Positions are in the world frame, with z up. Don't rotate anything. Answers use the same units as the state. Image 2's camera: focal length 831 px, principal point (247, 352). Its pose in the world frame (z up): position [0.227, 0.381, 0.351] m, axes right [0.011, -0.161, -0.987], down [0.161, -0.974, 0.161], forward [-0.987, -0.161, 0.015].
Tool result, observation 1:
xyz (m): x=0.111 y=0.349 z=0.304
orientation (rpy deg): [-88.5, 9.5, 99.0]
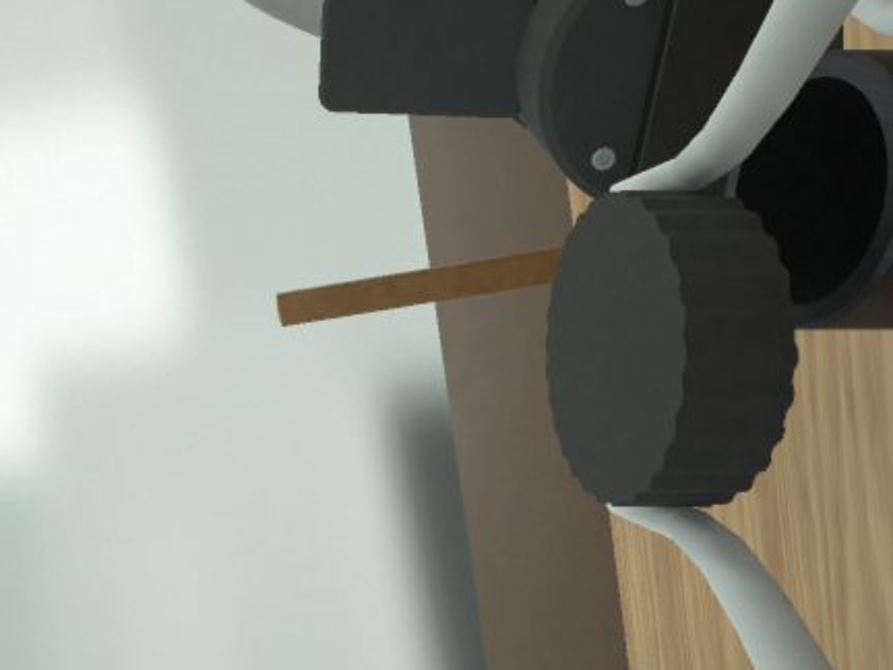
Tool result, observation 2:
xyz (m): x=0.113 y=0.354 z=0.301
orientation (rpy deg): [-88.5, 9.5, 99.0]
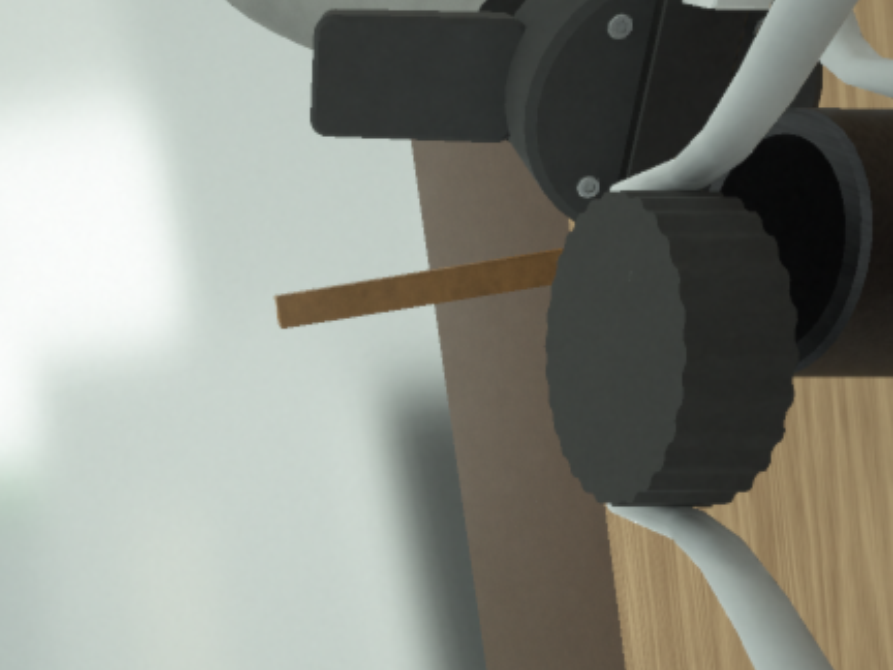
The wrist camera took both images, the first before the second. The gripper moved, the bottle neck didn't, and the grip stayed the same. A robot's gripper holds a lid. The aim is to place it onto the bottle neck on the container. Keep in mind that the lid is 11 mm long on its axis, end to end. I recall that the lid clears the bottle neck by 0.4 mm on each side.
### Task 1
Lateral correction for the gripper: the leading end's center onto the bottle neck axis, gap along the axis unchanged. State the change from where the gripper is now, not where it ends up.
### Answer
x=-0.001 y=0.013 z=-0.002

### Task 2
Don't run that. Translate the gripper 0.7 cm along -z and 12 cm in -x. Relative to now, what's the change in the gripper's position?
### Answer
x=-0.120 y=0.000 z=-0.007

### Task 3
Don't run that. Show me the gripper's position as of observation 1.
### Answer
x=0.111 y=0.349 z=0.304
